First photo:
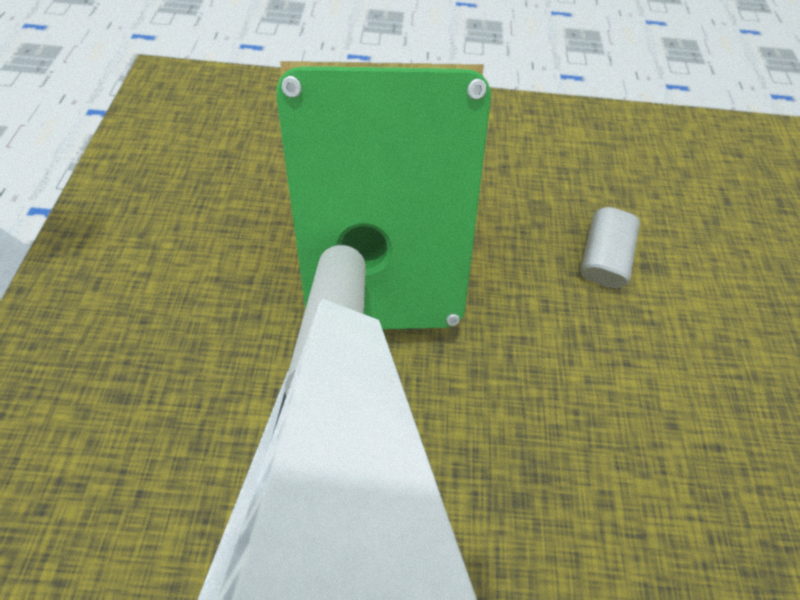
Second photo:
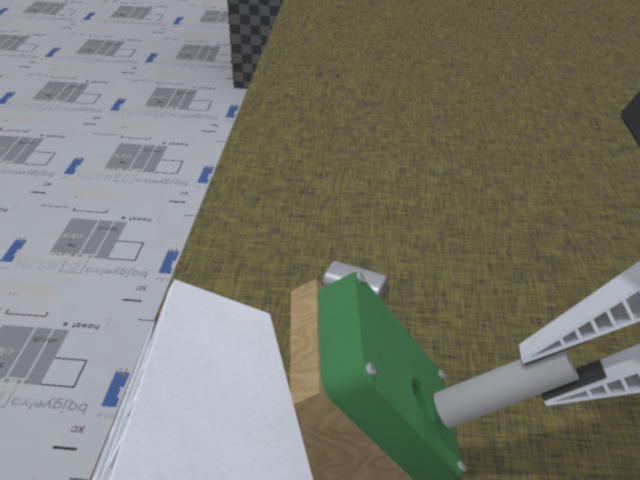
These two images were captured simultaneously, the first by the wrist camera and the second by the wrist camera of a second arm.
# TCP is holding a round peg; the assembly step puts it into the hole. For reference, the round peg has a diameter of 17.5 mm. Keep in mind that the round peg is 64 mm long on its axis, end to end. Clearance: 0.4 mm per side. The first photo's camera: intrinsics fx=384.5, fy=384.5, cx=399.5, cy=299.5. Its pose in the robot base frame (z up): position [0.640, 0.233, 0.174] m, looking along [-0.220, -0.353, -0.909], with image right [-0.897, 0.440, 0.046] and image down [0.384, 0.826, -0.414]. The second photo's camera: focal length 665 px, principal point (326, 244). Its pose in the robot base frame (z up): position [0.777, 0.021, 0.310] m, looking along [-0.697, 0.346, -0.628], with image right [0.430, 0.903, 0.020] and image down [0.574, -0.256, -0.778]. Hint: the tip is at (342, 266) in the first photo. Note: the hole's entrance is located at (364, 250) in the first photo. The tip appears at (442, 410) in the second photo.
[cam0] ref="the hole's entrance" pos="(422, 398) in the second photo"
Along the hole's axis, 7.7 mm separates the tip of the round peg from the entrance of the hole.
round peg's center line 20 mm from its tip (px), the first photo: (337, 294)
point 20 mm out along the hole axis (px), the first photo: (363, 274)
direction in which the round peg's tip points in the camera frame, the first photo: [-0.06, -0.53, 0.85]
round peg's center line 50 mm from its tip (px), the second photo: (540, 372)
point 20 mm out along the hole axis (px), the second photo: (459, 383)
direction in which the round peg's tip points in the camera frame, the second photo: [-0.84, 0.43, 0.32]
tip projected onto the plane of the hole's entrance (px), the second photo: (428, 415)
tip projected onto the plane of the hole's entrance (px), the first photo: (343, 258)
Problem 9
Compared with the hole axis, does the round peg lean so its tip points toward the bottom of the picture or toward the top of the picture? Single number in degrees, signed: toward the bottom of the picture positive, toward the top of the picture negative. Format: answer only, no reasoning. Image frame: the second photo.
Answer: -0.6
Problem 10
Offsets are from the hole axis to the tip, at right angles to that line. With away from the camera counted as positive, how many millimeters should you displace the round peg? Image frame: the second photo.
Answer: 2.6 mm
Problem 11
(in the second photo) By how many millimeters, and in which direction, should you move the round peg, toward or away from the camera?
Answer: 2.6 mm away from the camera
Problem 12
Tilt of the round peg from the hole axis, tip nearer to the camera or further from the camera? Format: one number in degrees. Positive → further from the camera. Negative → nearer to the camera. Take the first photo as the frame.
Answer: -0.5
